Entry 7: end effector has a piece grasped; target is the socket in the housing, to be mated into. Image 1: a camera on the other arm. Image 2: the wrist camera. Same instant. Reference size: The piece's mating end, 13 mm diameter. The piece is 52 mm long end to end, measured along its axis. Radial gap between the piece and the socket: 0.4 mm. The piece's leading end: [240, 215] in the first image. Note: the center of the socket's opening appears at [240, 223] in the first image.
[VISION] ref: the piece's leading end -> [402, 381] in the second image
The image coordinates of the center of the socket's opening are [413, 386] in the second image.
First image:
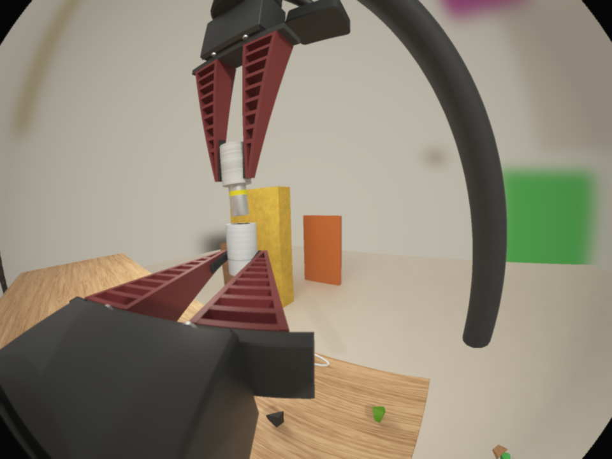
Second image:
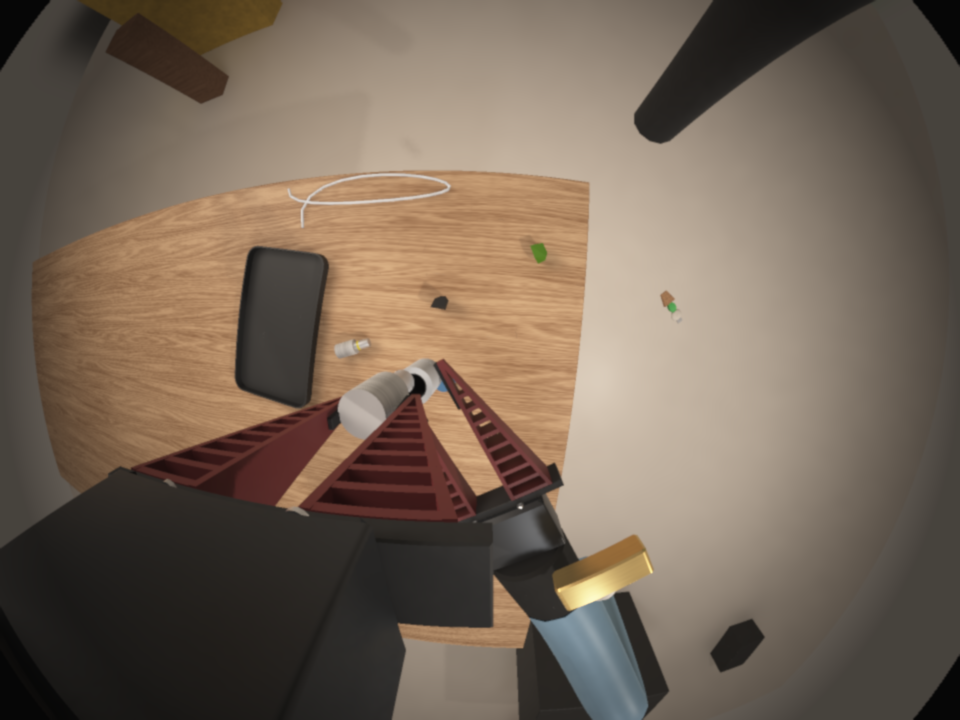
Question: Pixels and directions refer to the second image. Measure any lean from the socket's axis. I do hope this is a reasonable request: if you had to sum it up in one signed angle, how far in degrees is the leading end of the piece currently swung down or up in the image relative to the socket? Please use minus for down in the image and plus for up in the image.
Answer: +3°
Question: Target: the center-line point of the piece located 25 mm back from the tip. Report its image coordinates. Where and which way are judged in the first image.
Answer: [236, 181]
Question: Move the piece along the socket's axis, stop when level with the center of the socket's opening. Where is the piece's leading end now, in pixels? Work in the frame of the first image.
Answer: [240, 223]
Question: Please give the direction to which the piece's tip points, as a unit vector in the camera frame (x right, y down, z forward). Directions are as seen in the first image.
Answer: [0.11, 0.99, 0.11]
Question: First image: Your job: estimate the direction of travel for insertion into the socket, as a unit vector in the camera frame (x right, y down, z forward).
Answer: [0.02, 1.00, 0.09]
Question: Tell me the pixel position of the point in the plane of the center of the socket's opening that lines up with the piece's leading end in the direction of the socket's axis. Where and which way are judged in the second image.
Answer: [405, 379]
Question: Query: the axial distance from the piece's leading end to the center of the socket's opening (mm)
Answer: 5.5
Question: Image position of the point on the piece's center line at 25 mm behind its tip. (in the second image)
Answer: [385, 395]
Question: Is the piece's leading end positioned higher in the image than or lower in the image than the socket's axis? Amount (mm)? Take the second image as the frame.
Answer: 4.1 mm higher
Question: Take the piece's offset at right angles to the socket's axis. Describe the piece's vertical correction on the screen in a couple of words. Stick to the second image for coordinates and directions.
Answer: Move it down
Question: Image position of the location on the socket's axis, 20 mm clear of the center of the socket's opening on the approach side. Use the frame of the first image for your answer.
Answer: [239, 194]
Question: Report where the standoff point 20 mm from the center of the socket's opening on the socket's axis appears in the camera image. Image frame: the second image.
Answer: [403, 395]
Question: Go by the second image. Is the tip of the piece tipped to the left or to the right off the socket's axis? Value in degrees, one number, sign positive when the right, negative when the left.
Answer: 4
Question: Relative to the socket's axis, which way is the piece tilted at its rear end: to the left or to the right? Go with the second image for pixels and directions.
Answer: left
